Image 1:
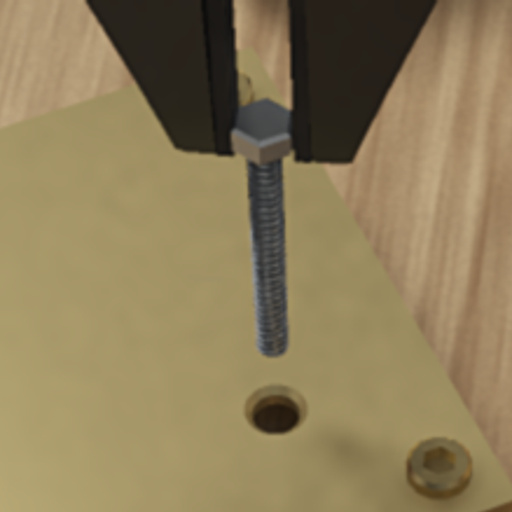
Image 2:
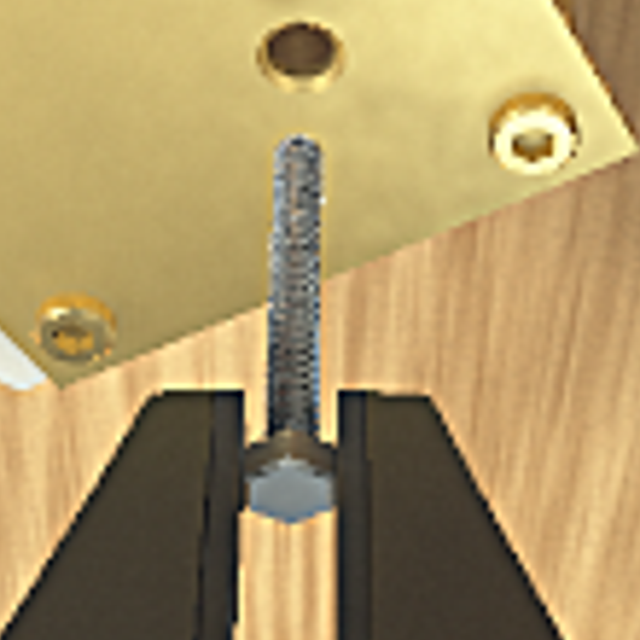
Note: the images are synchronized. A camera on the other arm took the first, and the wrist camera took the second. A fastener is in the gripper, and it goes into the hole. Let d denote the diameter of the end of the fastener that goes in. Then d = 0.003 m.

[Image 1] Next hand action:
It's lined up and straight, so push it straight in.
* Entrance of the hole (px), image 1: (276,409)
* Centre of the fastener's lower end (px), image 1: (272,346)
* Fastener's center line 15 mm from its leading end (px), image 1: (267,227)
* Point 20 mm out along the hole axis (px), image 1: (269,260)
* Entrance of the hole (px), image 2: (301,58)
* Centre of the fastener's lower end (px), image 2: (298,151)
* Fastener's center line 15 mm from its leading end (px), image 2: (294,325)
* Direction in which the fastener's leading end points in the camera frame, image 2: [0.00, -0.70, 0.72]
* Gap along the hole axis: 9.2 mm
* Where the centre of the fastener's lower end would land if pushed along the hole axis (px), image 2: (301,61)
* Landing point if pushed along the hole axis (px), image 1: (275,411)
